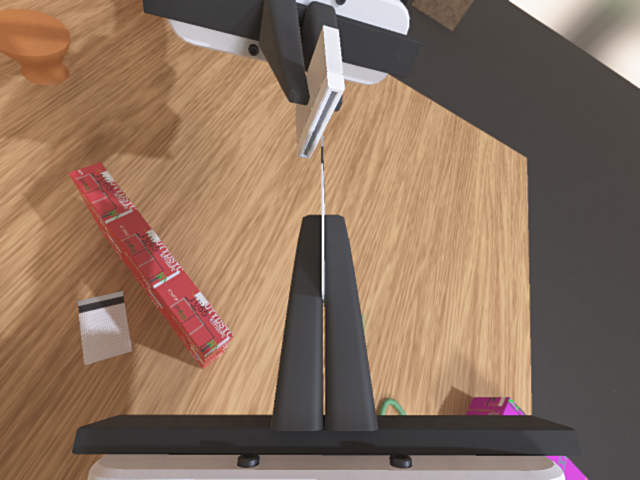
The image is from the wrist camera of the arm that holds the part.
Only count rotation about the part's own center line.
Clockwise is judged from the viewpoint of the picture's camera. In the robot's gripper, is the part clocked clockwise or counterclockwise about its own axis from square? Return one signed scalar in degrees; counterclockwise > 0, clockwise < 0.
1
